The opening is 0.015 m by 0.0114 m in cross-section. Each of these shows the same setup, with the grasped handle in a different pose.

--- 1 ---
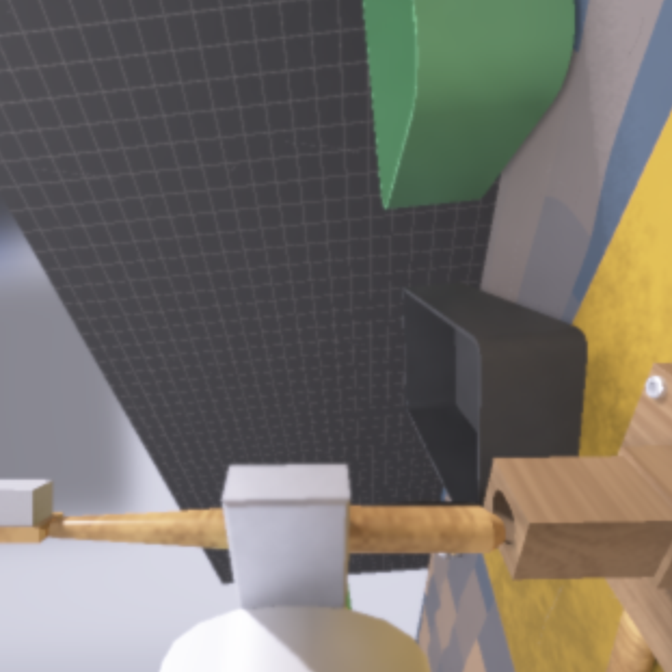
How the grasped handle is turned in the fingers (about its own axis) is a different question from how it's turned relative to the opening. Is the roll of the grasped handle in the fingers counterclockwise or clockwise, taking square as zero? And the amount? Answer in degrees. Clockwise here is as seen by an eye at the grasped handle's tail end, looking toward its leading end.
27° counterclockwise
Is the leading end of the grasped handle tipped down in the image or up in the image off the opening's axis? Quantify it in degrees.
1° down
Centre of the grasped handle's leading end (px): (498, 529)

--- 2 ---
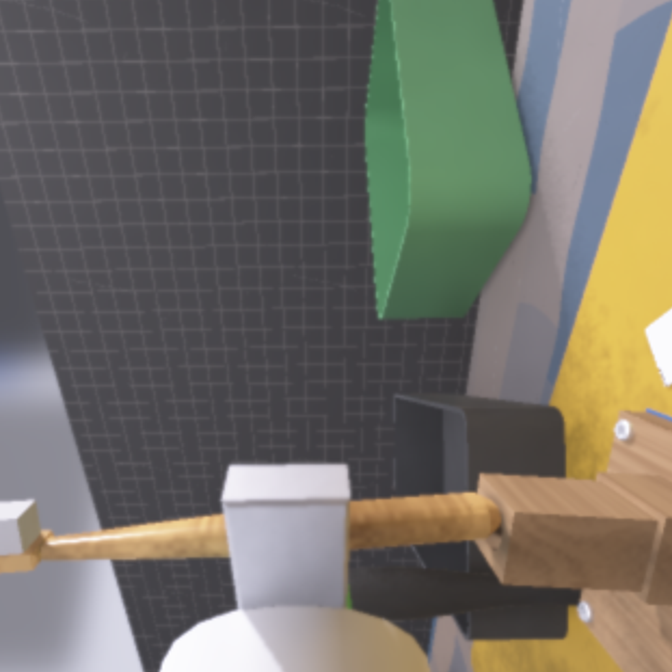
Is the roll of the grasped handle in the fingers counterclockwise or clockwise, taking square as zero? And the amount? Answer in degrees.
17° counterclockwise
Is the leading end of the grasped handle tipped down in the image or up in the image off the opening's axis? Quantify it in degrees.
7° up
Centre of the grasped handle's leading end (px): (493, 513)
